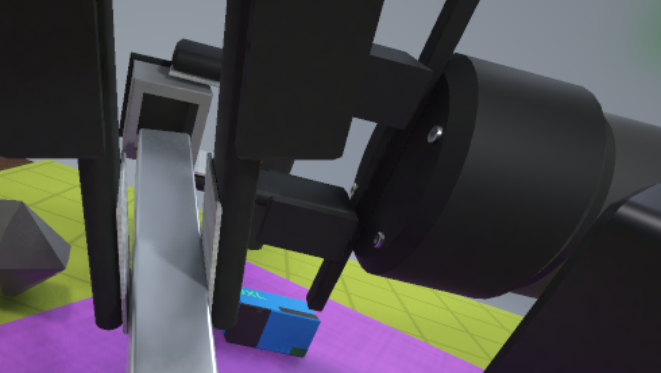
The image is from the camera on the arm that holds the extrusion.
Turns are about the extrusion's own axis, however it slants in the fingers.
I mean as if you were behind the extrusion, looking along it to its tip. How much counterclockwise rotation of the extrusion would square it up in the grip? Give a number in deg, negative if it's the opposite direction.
6.2
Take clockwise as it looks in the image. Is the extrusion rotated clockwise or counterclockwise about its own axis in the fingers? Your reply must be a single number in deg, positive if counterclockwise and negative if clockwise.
-6.2
